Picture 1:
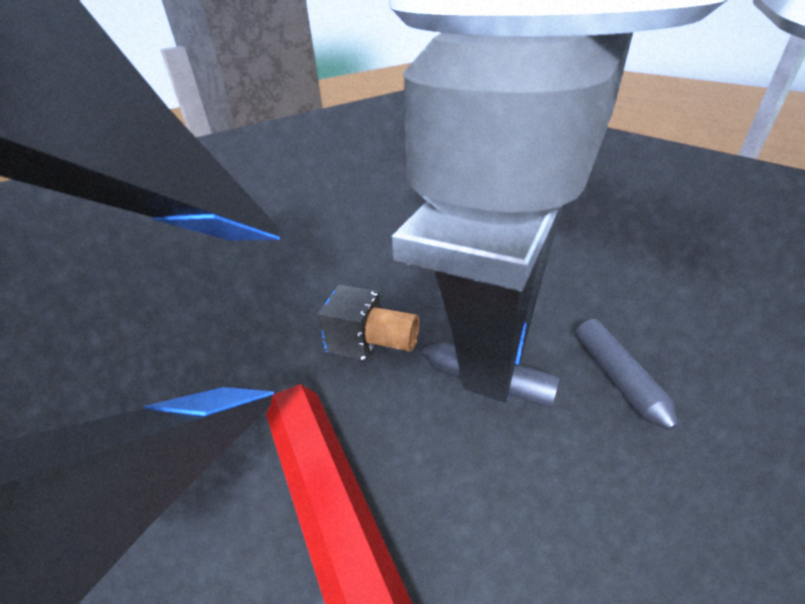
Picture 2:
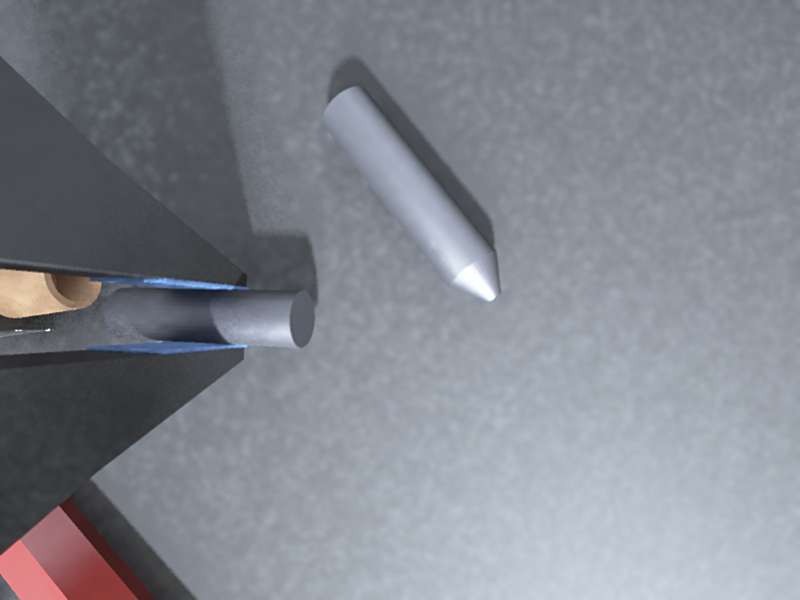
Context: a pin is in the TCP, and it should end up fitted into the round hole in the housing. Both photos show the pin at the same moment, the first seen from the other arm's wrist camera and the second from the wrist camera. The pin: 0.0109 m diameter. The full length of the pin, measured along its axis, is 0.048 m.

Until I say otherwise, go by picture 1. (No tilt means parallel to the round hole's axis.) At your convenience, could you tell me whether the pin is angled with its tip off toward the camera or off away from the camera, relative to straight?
Away

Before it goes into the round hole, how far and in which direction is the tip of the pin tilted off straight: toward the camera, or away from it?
5° away from the camera

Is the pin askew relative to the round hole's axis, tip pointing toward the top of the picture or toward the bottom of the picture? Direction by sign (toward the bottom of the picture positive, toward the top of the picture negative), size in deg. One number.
-6

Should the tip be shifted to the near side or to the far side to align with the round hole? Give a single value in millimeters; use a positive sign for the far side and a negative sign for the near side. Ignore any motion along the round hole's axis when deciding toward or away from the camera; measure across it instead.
+6.5
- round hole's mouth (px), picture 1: (414, 333)
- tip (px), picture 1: (423, 351)
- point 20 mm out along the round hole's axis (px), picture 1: (464, 342)
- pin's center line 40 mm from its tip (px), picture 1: (532, 385)
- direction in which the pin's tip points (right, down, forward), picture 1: [-0.89, -0.25, 0.37]
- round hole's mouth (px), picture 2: (74, 275)
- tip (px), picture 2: (99, 312)
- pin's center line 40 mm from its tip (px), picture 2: (266, 317)
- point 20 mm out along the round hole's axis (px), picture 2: (149, 263)
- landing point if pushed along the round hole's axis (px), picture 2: (75, 316)
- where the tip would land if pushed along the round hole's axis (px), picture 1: (407, 347)
